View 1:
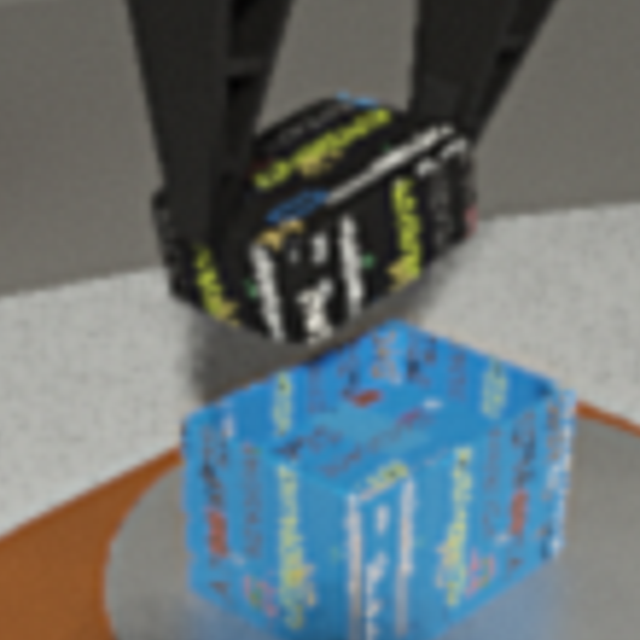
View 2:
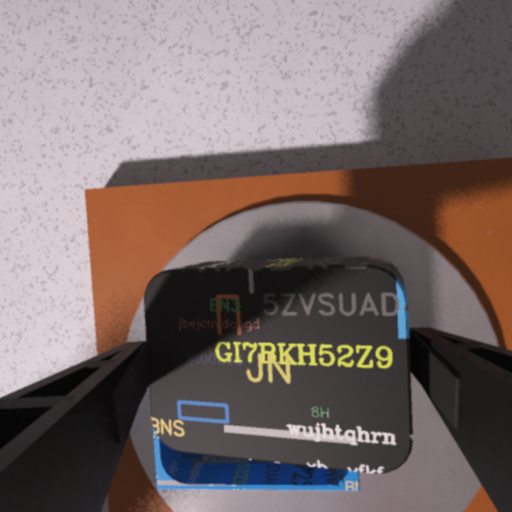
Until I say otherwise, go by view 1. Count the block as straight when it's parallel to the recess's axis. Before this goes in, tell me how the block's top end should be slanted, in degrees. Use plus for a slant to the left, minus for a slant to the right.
-7°
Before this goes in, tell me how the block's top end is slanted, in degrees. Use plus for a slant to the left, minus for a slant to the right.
+7°
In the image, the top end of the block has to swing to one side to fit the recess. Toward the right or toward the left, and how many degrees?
Toward the right, 7°
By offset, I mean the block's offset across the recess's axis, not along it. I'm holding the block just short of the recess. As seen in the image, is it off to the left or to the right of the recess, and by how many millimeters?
To the left, 10.9 mm
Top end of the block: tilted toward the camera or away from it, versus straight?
Toward
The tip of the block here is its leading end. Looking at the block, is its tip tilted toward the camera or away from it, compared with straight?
away
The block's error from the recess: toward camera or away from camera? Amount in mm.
Away from camera, 26.9 mm.
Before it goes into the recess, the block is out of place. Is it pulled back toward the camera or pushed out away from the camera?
Pushed out
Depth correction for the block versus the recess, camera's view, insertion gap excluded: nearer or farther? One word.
nearer
